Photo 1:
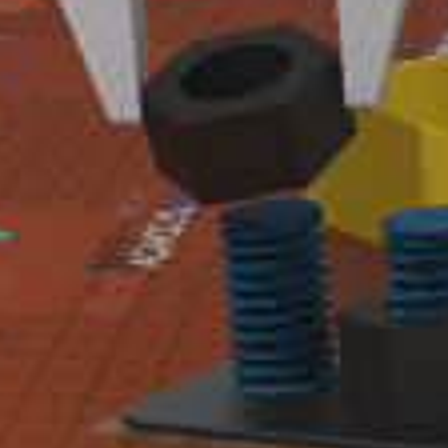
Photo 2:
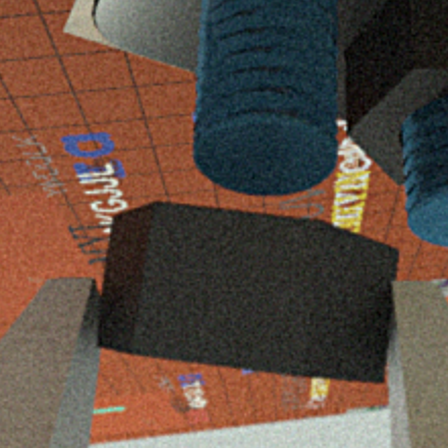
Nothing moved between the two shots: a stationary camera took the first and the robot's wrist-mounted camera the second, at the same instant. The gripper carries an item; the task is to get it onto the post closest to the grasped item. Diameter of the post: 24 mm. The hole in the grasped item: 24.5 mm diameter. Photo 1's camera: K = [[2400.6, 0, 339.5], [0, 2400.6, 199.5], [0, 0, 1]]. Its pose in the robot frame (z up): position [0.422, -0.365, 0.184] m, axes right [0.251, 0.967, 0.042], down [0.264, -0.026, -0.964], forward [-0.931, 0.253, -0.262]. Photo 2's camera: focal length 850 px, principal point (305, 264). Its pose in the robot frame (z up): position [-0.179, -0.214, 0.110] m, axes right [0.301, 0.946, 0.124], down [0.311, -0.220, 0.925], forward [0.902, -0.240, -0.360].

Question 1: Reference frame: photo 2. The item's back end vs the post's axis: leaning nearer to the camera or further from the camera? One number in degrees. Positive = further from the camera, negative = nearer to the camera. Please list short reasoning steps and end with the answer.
If it were straight, the item would be seen about 63° from end-on
It's seen about 82° from end-on
Its back end leans 82 - 63 = 19° further from the camera, so its leading end points nearer to the camera
Answer: 19

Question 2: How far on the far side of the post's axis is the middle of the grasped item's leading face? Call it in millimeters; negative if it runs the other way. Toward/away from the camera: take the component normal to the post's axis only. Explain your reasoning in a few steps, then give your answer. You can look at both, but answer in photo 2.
Photo 2: leading end at (254, 231), post at (265, 162)
Photo 1: leading end at (258, 154), post at (269, 208)
Let g be the gap along the axis, d the offset away from photo 2's camera, and s the offset to the right in photo 2
s ≈ -1.3 mm
In photo 2 it looks 10.4 mm out along the axis: 0.85 g + 0.53 d = 10.4
In photo 1 it looks 12.0 mm out along the axis: 0.98 g - 0.19 d - 0.03 s = 12.0
Solving: g = 12.2 mm, d = 0.0 mm
Answer: 0.0
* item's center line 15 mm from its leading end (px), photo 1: (242, 93)
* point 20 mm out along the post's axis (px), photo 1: (261, 117)
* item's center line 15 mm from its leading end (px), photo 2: (241, 329)
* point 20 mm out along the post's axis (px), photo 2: (262, 277)
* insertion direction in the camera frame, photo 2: [0.00, -0.90, 0.43]
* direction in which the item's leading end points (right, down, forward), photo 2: [0.13, -0.99, 0.10]
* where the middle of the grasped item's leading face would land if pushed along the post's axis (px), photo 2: (257, 162)
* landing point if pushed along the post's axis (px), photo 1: (263, 209)

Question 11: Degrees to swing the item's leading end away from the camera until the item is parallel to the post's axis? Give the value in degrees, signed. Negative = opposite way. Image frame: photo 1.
-19

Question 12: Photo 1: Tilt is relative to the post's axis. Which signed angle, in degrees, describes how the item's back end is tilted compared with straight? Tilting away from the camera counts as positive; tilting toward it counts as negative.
-19°
